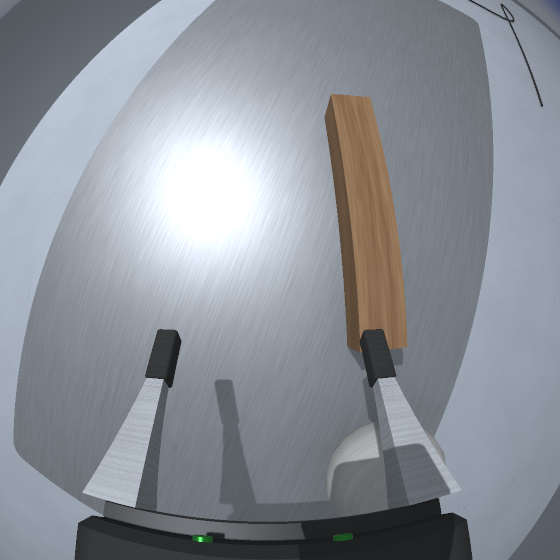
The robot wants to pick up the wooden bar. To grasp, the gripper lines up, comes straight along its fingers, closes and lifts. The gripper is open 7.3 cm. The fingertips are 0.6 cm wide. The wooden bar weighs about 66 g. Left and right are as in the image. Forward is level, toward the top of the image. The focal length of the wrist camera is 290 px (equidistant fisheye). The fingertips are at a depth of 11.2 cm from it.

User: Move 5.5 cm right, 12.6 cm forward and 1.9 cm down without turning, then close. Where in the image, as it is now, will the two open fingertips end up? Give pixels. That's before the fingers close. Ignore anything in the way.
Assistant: (304, 105) and (418, 119)

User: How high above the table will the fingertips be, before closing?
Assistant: 3.5 cm

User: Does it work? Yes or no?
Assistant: No

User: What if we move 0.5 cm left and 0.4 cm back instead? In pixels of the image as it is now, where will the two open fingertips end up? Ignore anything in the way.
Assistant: (169, 345) and (350, 346)

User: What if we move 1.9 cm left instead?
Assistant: (138, 333) and (314, 336)

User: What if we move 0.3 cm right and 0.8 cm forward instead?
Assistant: (186, 316) and (367, 315)
